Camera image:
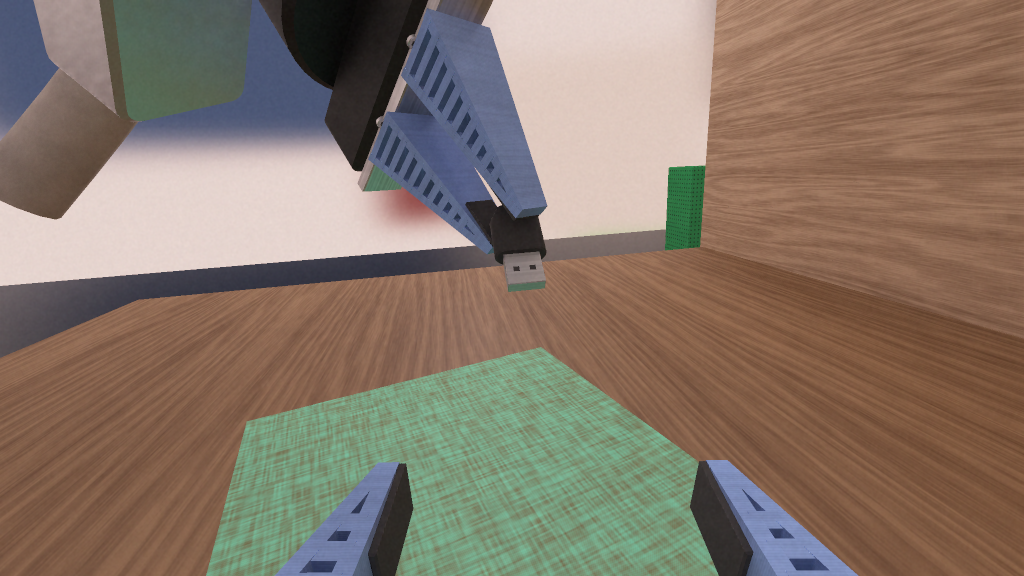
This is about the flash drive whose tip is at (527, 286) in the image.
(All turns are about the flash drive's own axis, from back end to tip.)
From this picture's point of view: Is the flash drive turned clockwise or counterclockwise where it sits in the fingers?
Counterclockwise
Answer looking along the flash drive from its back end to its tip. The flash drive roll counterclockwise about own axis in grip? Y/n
No
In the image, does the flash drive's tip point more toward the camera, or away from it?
Toward
